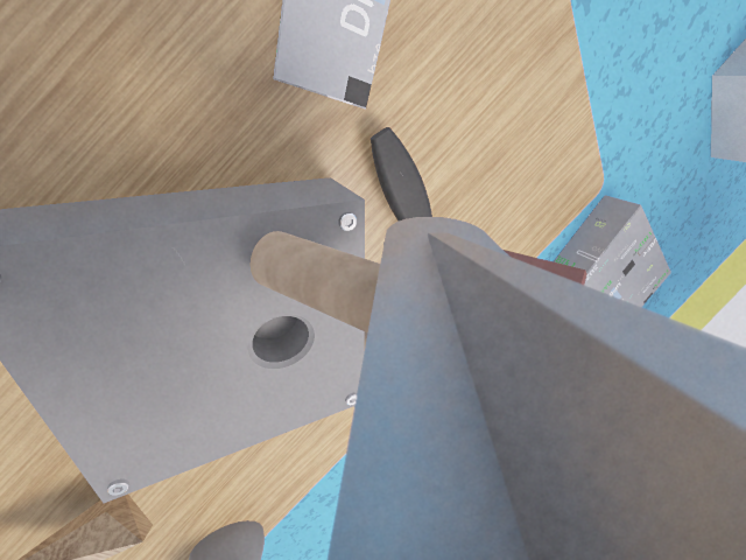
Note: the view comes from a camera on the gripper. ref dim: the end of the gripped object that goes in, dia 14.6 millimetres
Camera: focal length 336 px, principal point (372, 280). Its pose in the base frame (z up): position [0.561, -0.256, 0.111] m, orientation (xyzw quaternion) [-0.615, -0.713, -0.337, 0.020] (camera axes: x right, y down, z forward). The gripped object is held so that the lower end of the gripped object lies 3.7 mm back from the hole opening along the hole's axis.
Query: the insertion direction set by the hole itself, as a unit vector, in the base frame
[0.00, 0.00, -1.00]

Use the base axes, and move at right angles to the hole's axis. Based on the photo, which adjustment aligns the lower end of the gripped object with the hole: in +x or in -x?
+x

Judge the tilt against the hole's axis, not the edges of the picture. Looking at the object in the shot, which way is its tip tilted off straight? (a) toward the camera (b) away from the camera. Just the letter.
a

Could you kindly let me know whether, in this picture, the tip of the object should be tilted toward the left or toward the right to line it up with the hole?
The tip should be tilted toward the right.

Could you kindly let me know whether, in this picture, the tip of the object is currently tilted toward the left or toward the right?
The tip is tilted toward the left.

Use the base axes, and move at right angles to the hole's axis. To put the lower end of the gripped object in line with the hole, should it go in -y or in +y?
+y

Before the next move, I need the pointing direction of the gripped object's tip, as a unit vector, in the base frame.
[0.13, -0.47, -0.87]

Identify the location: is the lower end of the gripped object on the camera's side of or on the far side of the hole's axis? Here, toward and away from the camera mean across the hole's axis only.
Camera's side

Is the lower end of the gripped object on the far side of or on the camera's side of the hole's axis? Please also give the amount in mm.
29.5 mm to the camera's side

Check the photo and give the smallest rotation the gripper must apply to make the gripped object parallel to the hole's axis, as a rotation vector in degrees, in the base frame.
[28, 8, 0]
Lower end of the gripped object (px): (274, 259)
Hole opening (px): (282, 342)
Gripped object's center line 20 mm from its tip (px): (334, 282)
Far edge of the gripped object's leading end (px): (281, 281)
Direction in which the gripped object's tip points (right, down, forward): [-0.83, -0.29, 0.48]
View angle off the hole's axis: 40 degrees
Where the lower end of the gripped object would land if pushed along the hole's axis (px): (271, 253)
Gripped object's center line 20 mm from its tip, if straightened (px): (294, 298)
